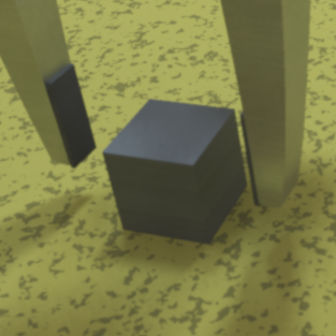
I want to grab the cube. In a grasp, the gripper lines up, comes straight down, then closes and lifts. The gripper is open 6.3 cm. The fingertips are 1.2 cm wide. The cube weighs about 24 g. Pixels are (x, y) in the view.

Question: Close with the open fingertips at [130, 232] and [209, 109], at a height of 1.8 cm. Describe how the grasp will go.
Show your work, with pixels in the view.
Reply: Way in: clear.
The fingers overlap it by 1.1 cm from their tips.
Width at the pads: 2.9 cm
Once gripped, the pads press on it head-on.
Weight: about 24 g
Center of mass: [178, 169], 0.0 cm horizontally from the middle of where it's gripped
The pads can hold that.
Answer: It's held firmly, and lifts cleanly.
